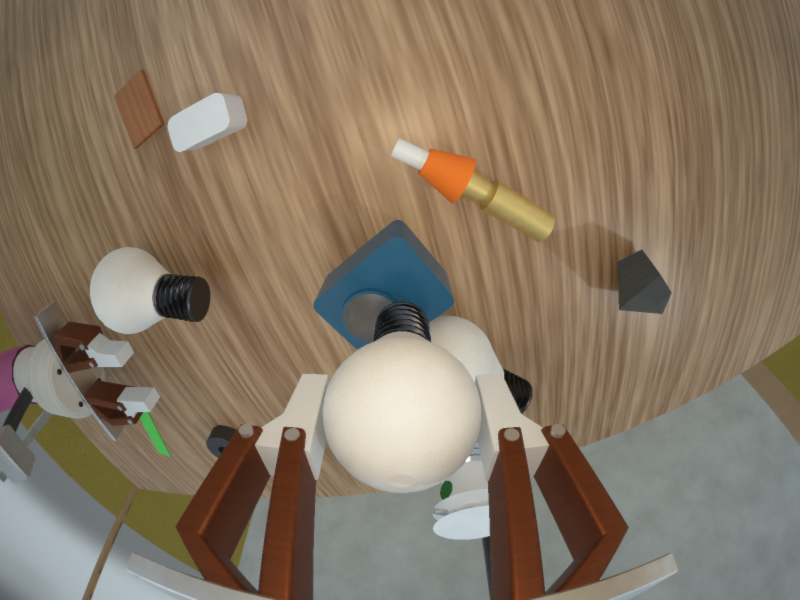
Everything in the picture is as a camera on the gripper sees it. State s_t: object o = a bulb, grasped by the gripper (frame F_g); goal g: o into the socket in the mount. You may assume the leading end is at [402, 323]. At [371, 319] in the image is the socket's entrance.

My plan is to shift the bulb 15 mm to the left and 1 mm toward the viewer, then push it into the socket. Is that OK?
Yes. It's already straight, so go ahead.
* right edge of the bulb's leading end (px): [426, 325]
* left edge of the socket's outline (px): [343, 316]
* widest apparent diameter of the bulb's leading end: 49 px
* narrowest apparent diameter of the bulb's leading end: 41 px
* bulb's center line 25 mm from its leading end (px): [402, 355]
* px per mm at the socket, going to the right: 2.1
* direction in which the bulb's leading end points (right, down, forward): [0.00, -0.48, 0.88]
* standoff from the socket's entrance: 1 mm
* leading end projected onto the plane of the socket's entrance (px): [402, 322]
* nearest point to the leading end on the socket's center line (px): [371, 320]
